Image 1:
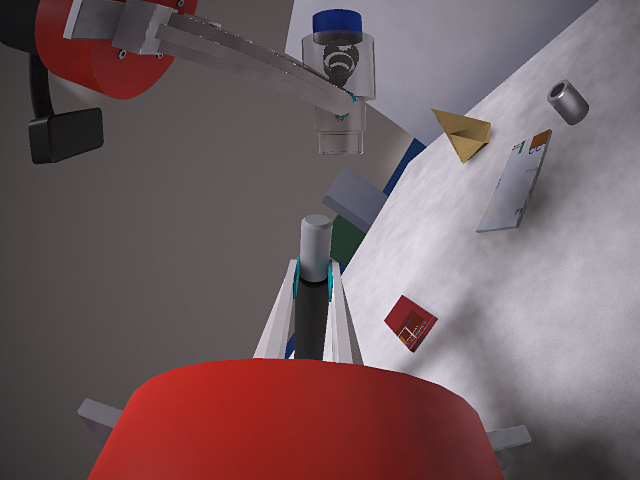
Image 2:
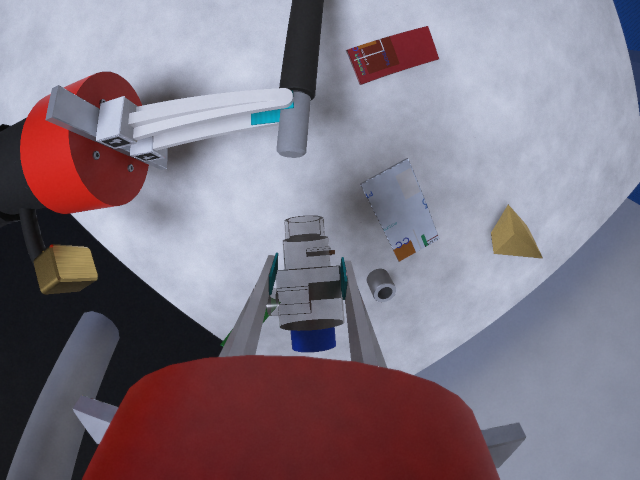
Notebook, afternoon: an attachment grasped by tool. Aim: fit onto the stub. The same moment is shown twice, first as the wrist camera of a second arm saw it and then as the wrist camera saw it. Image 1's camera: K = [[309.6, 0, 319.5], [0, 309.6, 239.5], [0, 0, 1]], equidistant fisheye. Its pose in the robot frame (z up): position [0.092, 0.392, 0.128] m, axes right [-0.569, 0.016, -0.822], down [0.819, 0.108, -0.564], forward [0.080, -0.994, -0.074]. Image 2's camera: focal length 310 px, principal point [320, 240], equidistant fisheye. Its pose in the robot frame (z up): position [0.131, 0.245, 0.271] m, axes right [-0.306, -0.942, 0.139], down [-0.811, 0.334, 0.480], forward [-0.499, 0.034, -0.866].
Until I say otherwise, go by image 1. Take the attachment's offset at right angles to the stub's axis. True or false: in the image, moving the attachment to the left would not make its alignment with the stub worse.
True
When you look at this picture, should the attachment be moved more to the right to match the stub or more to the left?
left
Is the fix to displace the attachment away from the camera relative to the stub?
No
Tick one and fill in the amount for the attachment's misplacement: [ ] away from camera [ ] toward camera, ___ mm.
Away from camera, 8.0 mm
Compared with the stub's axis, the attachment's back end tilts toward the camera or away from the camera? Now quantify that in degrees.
9° away
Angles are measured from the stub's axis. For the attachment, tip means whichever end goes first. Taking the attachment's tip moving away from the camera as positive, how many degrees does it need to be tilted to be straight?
9°
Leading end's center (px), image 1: [341, 152]
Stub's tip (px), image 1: [317, 219]
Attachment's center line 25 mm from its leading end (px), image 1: [339, 97]
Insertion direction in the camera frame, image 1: [-0.06, 0.87, 0.49]
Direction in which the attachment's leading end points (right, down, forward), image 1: [0.03, 0.93, 0.36]
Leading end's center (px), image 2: [303, 219]
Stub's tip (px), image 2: [291, 154]
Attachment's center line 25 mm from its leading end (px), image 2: [307, 269]
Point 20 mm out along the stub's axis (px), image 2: [287, 195]
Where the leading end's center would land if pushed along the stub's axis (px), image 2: [308, 160]
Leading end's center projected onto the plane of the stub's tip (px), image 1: [335, 213]
